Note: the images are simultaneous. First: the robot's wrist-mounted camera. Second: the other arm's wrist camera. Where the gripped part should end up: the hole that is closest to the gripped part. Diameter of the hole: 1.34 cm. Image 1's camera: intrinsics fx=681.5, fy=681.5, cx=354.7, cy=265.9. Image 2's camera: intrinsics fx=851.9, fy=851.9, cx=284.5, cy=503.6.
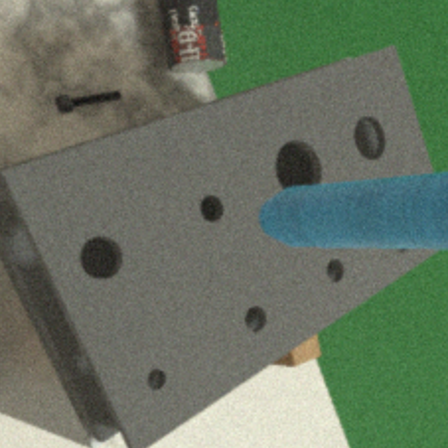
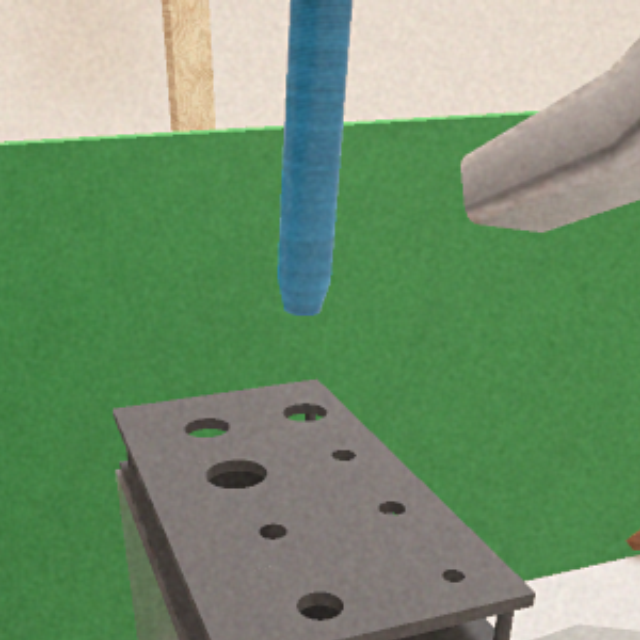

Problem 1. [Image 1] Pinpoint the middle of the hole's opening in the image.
(101, 257)
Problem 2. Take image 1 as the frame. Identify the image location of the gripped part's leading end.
(275, 217)
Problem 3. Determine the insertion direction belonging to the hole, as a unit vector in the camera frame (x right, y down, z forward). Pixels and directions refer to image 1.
[-0.69, 0.04, 0.73]
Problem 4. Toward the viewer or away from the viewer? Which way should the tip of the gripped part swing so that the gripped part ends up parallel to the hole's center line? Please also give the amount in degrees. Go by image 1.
toward, 3.4 degrees
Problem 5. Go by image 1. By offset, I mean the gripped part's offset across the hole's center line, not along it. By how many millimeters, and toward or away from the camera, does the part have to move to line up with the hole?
2.9 mm toward the camera.
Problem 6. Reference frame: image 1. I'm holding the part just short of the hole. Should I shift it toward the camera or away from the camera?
I should shift it toward the camera.
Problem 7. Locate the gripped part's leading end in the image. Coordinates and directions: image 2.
(302, 309)
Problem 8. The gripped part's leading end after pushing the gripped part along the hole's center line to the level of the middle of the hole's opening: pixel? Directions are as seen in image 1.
(108, 242)
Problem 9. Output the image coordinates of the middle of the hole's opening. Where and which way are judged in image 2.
(320, 605)
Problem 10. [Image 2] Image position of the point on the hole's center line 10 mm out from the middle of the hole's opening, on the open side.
(320, 577)
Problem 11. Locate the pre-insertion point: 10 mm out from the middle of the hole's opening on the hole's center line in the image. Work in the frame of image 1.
(115, 256)
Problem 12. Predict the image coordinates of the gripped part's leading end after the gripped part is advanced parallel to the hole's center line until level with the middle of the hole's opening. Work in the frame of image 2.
(303, 600)
